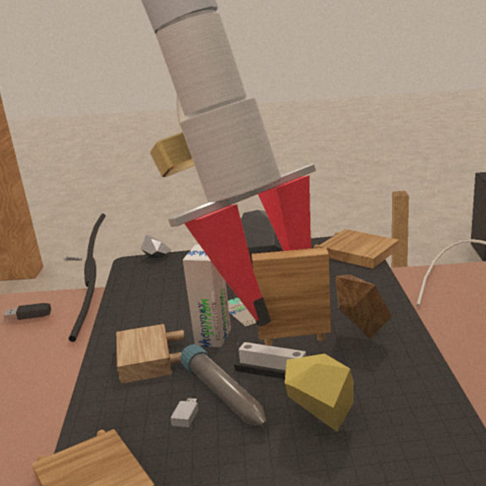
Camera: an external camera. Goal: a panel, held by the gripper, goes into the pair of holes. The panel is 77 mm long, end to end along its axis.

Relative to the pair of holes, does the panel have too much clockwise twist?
No.
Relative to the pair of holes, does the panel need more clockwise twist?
Yes.
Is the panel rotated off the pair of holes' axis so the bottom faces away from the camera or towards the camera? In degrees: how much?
2 deg away
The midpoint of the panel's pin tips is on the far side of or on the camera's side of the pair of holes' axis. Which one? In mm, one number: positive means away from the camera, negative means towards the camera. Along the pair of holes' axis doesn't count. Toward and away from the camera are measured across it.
5
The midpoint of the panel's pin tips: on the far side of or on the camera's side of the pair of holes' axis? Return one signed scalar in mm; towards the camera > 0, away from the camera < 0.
-5
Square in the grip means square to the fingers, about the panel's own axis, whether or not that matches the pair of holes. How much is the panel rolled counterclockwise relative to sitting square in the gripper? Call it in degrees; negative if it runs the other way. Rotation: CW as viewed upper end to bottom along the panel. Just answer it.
-32
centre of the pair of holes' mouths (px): (271, 350)
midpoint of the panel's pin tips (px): (294, 342)
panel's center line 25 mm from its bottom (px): (293, 314)
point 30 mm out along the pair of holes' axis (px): (269, 316)
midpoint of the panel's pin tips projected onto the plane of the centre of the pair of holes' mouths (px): (295, 345)
